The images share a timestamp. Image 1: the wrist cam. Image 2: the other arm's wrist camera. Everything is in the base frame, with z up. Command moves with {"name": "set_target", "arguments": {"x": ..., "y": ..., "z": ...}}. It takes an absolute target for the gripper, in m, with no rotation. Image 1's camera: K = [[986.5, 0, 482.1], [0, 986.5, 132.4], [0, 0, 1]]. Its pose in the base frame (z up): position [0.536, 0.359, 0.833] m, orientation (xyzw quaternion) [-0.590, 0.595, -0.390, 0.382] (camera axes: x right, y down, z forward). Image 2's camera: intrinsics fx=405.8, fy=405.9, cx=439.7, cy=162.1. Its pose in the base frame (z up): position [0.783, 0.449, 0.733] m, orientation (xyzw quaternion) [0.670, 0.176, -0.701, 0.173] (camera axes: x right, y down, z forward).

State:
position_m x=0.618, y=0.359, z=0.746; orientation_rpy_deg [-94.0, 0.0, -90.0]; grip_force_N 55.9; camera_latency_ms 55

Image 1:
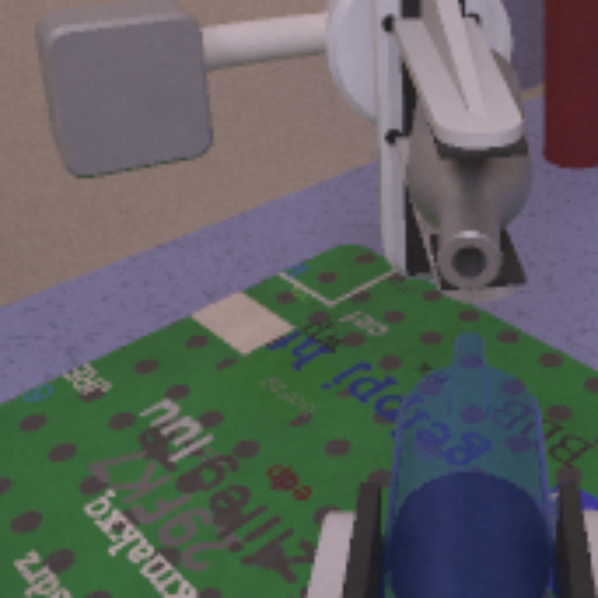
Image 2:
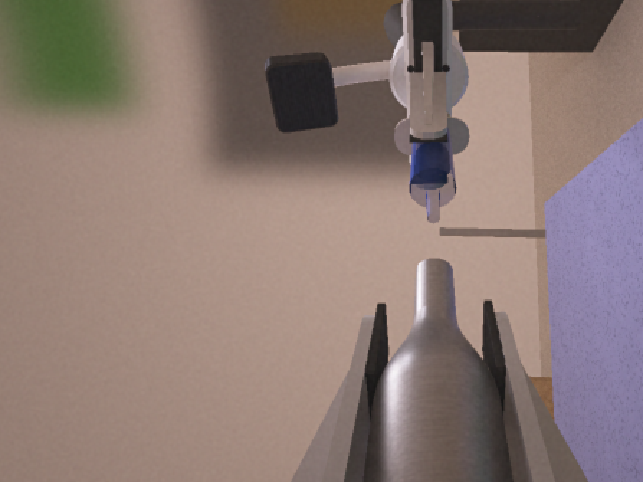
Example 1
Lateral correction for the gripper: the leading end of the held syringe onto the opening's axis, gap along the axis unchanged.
{"name": "set_target", "arguments": {"x": 0.618, "y": 0.359, "z": 0.746}}
